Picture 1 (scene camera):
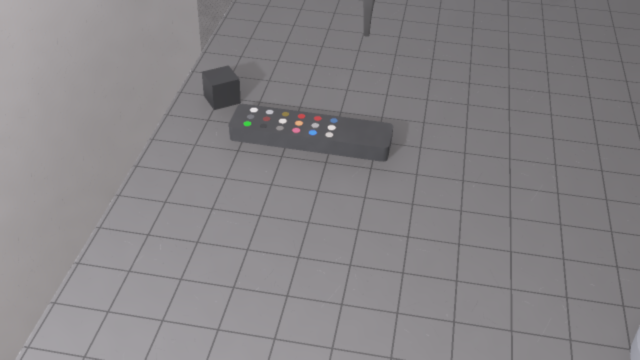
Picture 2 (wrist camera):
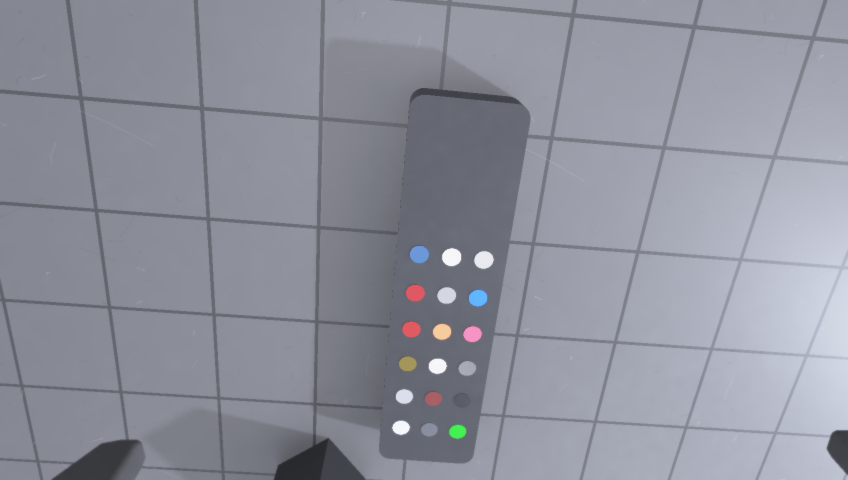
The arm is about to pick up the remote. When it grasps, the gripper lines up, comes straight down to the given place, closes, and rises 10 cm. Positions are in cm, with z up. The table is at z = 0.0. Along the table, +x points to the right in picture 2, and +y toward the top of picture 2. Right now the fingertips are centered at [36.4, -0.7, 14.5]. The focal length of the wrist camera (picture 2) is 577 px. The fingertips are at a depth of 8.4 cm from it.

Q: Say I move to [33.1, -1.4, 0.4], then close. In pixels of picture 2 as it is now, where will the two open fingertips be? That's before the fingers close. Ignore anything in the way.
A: [221, 193] and [488, 190]

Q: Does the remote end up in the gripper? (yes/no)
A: no

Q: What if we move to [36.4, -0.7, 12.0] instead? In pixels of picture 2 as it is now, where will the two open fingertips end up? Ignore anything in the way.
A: [202, 352] and [739, 346]

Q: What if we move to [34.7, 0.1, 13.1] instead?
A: [64, 352] and [683, 345]

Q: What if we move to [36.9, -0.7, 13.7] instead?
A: [198, 414] and [828, 406]
